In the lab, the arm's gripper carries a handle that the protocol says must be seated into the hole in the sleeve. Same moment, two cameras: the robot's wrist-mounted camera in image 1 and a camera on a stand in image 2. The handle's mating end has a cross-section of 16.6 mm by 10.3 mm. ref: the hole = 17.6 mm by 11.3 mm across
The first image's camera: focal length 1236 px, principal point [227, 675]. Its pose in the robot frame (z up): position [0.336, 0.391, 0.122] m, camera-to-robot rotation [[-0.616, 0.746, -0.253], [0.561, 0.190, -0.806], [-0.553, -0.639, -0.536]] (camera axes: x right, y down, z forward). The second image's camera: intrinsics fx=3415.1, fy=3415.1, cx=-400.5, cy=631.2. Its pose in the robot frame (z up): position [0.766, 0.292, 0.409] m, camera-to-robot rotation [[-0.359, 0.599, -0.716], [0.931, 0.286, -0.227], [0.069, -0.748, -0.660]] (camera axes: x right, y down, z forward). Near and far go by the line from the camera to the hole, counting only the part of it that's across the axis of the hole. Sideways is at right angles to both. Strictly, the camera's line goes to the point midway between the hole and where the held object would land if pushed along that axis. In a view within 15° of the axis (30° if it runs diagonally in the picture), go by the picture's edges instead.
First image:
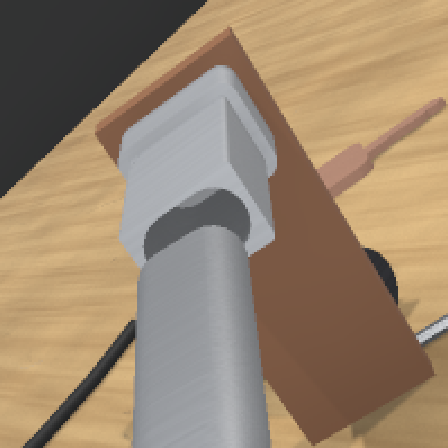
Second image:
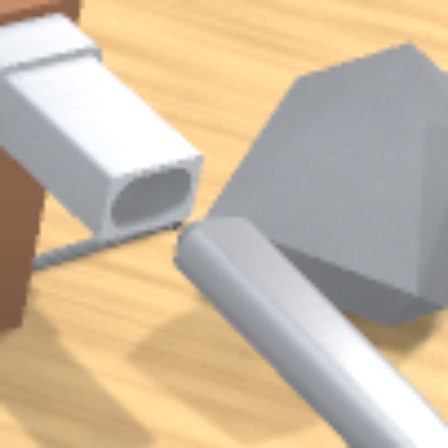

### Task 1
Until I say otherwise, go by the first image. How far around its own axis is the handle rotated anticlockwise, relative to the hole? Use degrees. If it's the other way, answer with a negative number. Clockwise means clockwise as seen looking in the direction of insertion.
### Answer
-2

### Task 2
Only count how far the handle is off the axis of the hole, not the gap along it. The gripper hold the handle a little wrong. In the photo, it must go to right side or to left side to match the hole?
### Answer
Right side

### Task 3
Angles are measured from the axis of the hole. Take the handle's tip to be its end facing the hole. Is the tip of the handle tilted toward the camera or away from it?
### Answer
toward

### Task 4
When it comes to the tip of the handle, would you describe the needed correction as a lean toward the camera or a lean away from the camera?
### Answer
Away

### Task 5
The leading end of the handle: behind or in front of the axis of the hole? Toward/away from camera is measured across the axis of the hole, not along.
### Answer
In front

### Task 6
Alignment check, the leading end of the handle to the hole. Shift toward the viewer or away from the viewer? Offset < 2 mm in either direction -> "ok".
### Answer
ok

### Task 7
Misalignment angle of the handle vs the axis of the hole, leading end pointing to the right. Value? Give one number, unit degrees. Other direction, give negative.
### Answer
-1
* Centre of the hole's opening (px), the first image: [196, 236]
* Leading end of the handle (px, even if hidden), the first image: [192, 261]
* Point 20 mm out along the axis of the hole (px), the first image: [196, 287]
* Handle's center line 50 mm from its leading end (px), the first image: [200, 442]
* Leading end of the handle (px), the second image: [200, 232]
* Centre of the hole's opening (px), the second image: [151, 198]
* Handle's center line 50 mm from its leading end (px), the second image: [366, 401]
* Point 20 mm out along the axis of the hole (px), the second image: [215, 257]
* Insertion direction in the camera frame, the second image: [-0.46, -0.61, 0.64]
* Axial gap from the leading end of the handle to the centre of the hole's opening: 14.2 mm
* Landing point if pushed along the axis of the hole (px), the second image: [154, 190]
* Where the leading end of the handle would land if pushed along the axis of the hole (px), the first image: [192, 226]
